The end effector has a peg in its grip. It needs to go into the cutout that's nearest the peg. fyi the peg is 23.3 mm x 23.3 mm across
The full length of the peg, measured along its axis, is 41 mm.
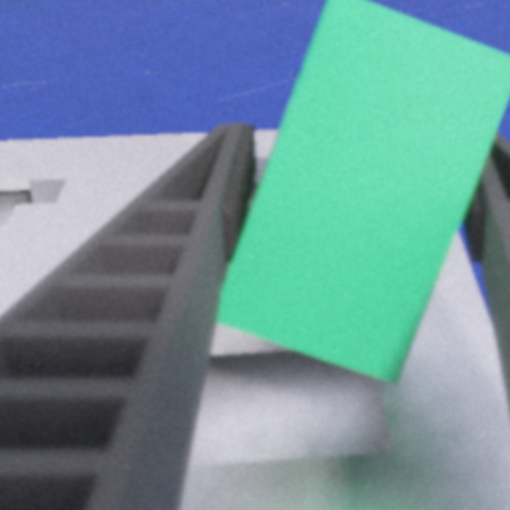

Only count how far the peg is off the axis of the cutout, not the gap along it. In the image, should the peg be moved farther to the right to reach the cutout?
No
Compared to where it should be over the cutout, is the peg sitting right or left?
right
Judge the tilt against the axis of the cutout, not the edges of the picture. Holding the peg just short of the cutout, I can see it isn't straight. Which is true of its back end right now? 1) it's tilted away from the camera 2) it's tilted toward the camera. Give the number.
1
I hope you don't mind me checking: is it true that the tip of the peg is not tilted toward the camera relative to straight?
No
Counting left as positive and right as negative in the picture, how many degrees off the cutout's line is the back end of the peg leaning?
-22°
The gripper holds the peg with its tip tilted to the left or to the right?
The tip is tilted to the left.
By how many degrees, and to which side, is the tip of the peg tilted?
22° to the left
